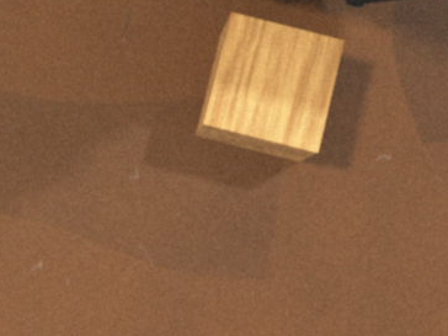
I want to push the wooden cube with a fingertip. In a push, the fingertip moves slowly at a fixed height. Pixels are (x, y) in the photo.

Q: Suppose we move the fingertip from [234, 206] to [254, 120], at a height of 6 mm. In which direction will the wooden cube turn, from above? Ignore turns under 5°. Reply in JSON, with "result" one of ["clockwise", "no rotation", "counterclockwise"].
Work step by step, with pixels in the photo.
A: In the photo, it goes mostly up.
The center of mass is at [266, 90]. Projected to the push's height, it's at [262, 94].
The push's line passes through the center of mass.
Pushing up, through the center of mass, slides it with almost no turn.
Answer: {"result": "no rotation"}
